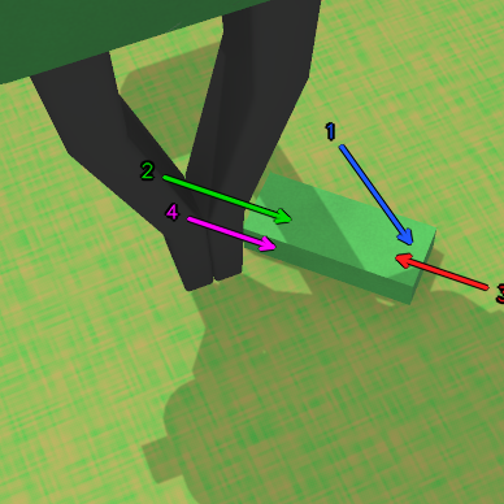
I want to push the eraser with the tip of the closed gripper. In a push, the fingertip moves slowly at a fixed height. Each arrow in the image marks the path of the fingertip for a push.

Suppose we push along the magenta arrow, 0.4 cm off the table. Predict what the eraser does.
It slides, and turns counterclockwise by about 15° (seen from above).
